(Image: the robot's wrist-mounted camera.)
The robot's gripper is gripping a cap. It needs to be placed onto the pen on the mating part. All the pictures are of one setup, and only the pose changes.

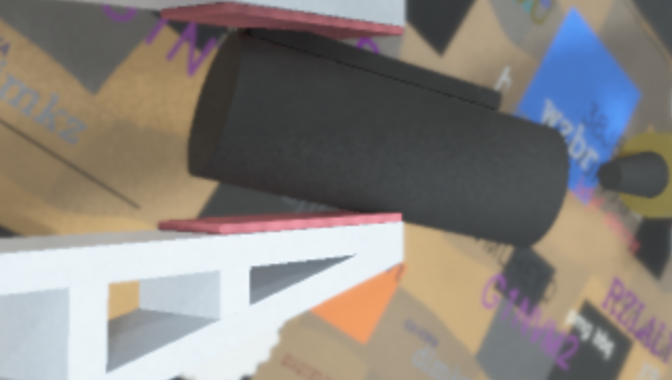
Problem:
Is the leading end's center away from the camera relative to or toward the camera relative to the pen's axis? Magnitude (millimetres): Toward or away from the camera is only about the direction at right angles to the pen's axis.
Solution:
away, 4.5 mm

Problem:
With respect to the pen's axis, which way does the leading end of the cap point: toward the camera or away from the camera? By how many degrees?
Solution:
toward, 22 degrees
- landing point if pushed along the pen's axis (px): (584, 185)

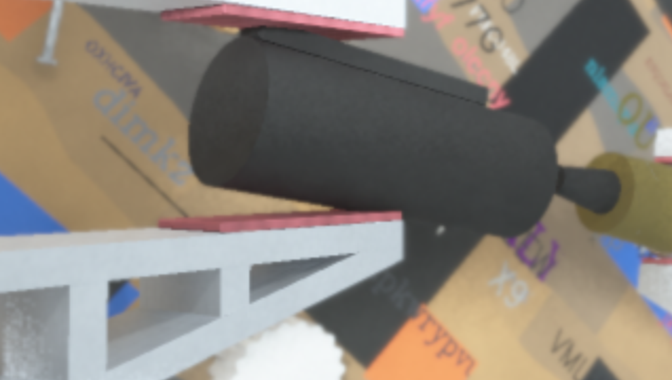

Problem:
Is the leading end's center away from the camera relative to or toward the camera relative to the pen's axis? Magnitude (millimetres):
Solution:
toward, 2.9 mm

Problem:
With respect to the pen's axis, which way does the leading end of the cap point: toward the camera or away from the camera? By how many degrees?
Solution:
away, 1 degree
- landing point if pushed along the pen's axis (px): (565, 190)

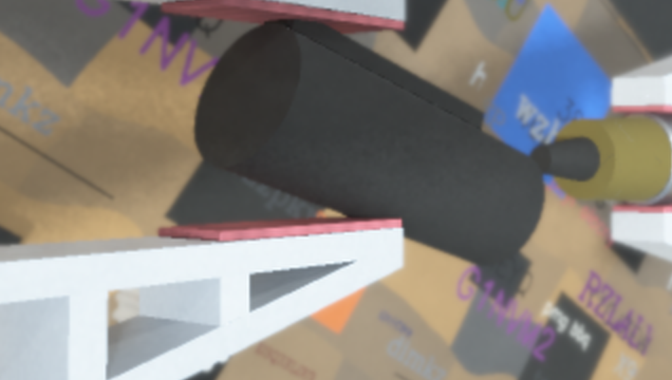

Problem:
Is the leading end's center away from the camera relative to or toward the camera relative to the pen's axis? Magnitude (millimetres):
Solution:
toward, 0.5 mm

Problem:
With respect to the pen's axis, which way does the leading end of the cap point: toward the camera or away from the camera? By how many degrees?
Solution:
toward, 1 degree
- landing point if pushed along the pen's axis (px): (543, 204)

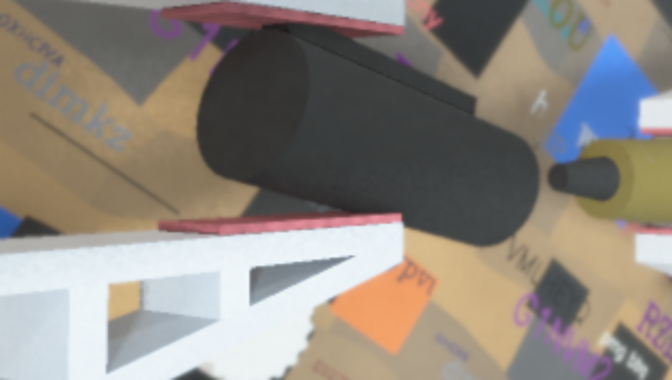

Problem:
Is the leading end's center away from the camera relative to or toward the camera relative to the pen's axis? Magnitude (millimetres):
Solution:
away, 1.9 mm

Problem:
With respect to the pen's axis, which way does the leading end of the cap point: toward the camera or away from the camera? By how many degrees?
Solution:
away, 7 degrees
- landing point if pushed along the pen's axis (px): (547, 190)

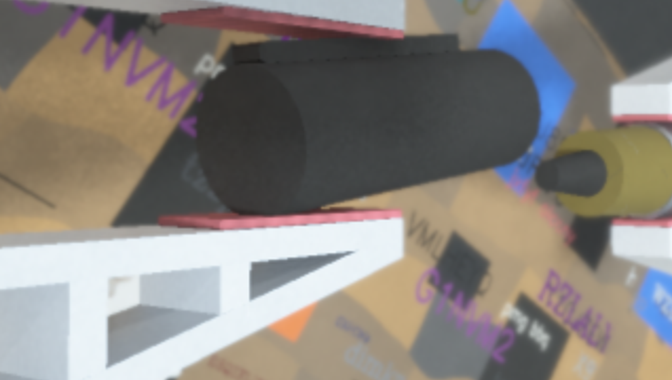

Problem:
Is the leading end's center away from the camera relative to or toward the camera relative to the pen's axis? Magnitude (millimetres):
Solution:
away, 8.0 mm

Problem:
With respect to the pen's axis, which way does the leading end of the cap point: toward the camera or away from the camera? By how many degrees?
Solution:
0 degrees
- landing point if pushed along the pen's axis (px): (501, 108)

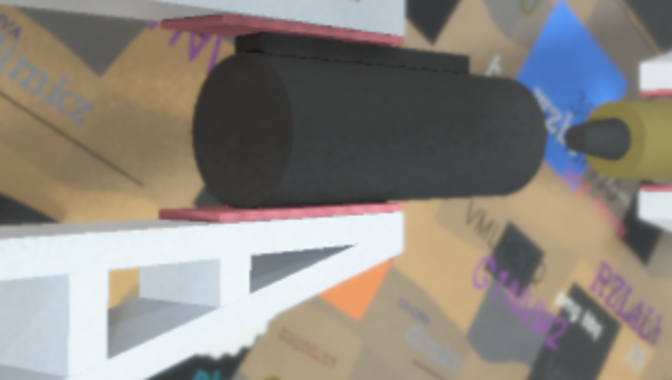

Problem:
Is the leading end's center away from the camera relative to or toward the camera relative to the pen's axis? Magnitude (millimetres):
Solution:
0.0 mm

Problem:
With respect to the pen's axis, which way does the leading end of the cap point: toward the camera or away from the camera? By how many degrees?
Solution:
0 degrees
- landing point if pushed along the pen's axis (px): (575, 138)

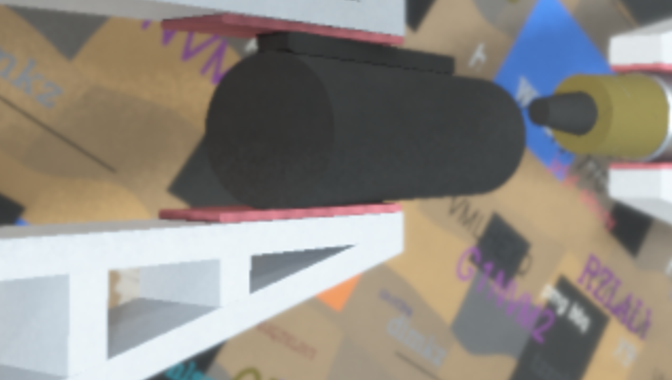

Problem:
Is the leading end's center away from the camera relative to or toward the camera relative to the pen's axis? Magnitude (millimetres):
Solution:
away, 3.0 mm

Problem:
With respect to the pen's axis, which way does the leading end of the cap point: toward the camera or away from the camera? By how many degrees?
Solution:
away, 11 degrees
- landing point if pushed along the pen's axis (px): (522, 137)

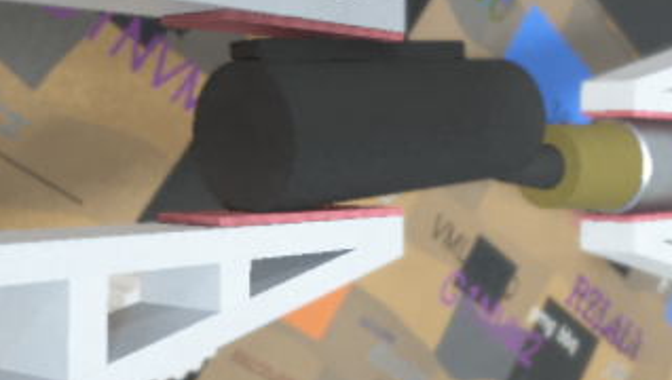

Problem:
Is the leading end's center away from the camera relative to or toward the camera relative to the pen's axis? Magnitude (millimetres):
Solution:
toward, 0.4 mm

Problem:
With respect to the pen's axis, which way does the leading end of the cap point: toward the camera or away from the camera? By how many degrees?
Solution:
away, 1 degree
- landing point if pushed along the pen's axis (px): (503, 117)
